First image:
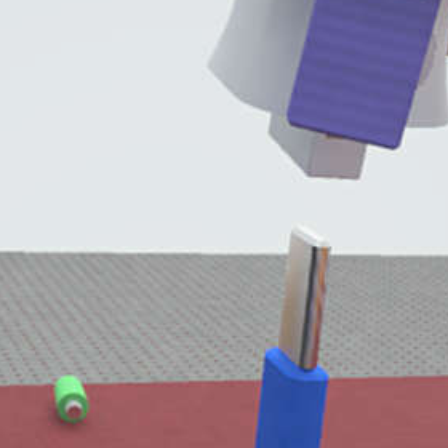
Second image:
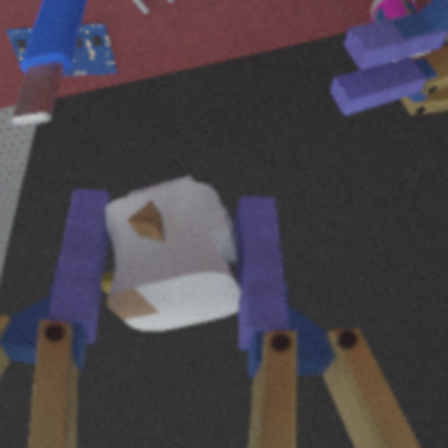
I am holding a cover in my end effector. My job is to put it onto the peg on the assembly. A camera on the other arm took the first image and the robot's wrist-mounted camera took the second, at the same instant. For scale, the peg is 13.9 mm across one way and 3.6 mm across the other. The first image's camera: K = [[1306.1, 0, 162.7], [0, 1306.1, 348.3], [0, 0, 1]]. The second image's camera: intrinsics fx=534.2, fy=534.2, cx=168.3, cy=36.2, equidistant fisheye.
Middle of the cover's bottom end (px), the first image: [311, 156]
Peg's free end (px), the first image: [311, 233]
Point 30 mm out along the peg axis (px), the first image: [331, 59]
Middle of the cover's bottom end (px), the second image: [163, 191]
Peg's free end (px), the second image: [30, 121]
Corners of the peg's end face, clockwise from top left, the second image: [12, 122], [45, 117], [48, 120], [15, 125]
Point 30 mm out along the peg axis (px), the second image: [8, 206]
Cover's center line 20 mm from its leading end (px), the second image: [171, 253]
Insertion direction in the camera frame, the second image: [0.04, -0.68, 0.73]
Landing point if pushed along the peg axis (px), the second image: [166, 136]
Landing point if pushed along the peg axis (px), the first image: [296, 289]
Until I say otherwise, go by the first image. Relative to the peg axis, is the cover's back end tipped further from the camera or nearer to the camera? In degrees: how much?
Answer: 9° nearer
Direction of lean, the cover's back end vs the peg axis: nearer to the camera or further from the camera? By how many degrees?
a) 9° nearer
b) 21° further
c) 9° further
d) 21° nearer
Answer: a
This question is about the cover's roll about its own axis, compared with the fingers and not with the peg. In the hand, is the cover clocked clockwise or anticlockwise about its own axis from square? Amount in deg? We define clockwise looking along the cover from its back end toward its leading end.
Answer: 19° anticlockwise
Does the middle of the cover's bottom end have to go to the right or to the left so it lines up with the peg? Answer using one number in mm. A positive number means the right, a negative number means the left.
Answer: +1.2
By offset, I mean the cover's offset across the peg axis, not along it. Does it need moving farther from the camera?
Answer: Yes.
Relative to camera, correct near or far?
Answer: Far
